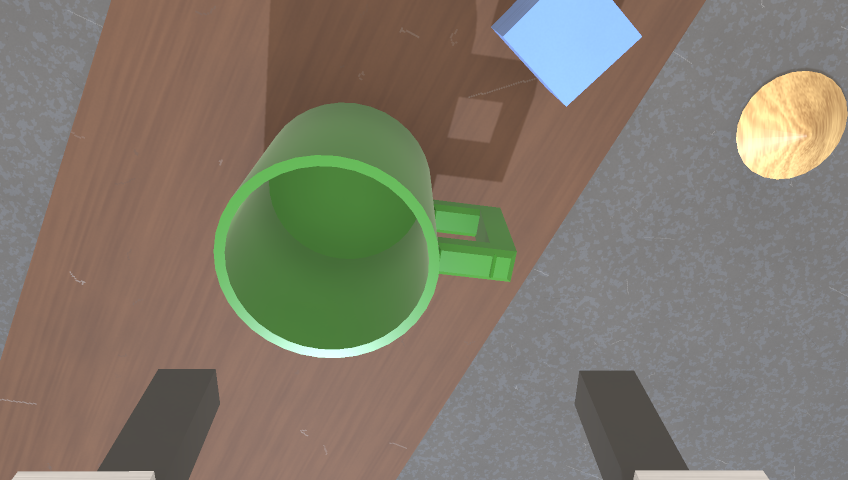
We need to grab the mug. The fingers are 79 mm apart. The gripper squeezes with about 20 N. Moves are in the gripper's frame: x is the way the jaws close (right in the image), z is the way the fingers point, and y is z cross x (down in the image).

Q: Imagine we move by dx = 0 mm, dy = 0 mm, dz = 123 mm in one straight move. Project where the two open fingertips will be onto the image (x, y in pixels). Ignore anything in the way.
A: (302, 194) and (500, 196)

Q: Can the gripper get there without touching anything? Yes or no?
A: No

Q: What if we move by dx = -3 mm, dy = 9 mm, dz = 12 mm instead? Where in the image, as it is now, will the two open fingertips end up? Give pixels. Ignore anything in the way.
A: (222, 382) and (545, 383)
